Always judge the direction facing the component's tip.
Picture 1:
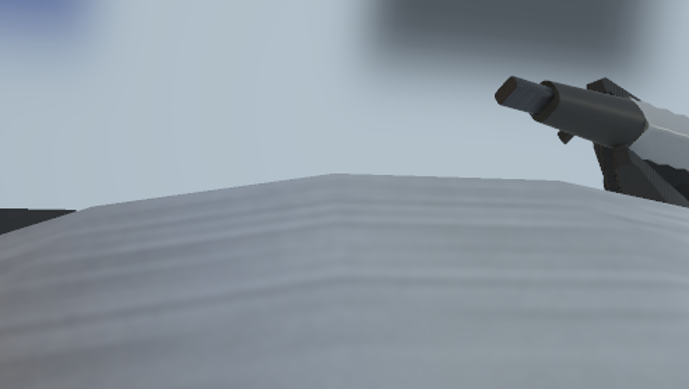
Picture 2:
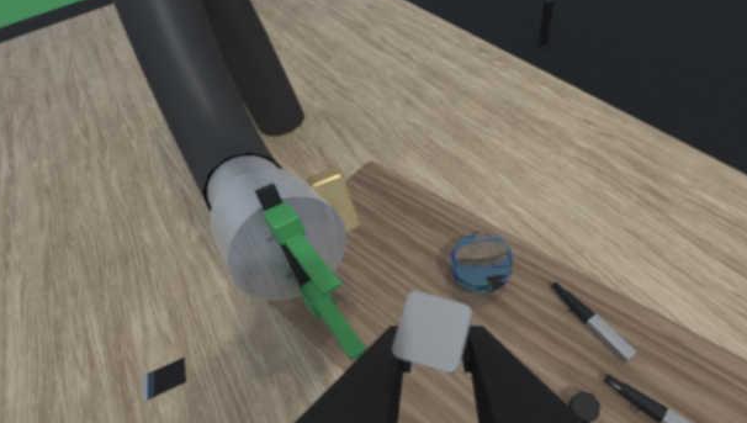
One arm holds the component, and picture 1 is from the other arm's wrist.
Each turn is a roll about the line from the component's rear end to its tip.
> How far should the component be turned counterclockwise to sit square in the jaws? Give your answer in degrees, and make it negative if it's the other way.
-16
